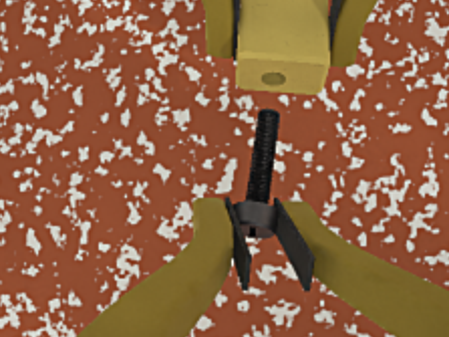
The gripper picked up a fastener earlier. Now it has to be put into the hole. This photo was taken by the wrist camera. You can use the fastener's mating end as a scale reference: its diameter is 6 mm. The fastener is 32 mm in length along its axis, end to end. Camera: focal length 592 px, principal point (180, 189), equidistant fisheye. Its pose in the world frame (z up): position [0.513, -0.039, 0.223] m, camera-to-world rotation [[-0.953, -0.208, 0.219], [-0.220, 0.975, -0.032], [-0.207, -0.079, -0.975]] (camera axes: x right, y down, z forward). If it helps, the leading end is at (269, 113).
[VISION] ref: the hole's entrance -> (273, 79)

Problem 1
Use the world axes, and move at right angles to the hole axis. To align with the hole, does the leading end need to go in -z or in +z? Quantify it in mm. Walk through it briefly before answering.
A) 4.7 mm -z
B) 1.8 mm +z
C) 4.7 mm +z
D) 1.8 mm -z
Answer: Move right ≈ 0.8 mm, along [-0.99, -0.16, -0.07]
Move away from the camera ≈ 1.8 mm, along [0.01, 0.32, -0.95]
z: 0.8 × -0.07 + 1.8 × -0.95 = -1.8 mm
So: D

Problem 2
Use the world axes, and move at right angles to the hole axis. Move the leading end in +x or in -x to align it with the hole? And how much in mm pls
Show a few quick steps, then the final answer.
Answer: Move right ≈ 0.8 mm, along [-0.99, -0.16, -0.07]
Move away from the camera ≈ 1.8 mm, along [0.01, 0.32, -0.95]
x: 0.8 × -0.99 + 1.8 × 0.01 = -0.8 mm
So: 0.8 mm -x

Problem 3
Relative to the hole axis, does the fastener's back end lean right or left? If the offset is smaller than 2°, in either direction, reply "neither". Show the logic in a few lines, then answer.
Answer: Leading end at (269, 113)
30 mm back along its center line: (253, 222)
If it were straight, that would be at (263, 223)
The difference has a component of 9.4 px left
At about 4.18 px/mm, that's 9.4 / 4.18 = 2.2 mm
Its back end leans asin(2.2 / 30) = 4° that way, so its leading end points right
So: left

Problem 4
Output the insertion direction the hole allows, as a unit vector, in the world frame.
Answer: [0.17, -0.93, -0.31]

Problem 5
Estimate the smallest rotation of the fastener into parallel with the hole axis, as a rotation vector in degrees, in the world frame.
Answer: [0, -1, 4]

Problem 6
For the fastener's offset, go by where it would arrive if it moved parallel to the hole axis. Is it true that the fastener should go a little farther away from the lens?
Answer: Yes
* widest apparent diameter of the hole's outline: 25 px
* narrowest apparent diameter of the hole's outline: 14 px
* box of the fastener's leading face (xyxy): [258, 108, 280, 119]
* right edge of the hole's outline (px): (286, 79)
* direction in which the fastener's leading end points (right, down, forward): [0.18, -0.92, 0.35]
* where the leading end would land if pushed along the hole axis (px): (270, 75)
